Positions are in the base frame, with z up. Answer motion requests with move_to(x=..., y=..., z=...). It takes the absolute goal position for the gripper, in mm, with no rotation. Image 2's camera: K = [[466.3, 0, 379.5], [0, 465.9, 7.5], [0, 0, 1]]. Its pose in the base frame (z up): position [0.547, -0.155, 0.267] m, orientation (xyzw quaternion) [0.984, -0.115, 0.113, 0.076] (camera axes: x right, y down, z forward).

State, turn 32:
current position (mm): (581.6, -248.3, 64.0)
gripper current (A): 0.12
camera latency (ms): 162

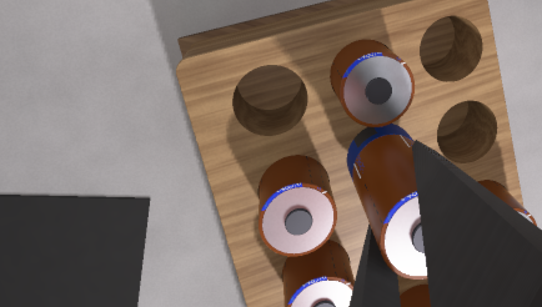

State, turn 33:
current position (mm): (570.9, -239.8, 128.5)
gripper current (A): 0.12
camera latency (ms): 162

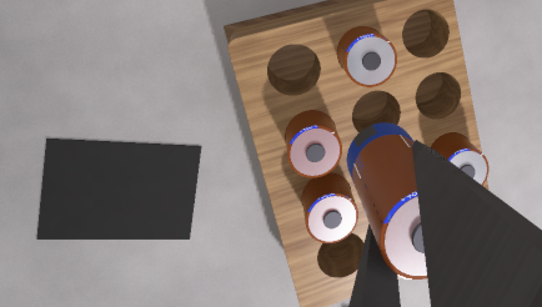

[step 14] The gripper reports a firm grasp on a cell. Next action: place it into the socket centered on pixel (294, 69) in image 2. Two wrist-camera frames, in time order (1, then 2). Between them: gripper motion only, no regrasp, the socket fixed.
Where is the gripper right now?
(570.9, -239.8, 128.5)
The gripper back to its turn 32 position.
move_to(x=581.6, y=-248.3, z=64.0)
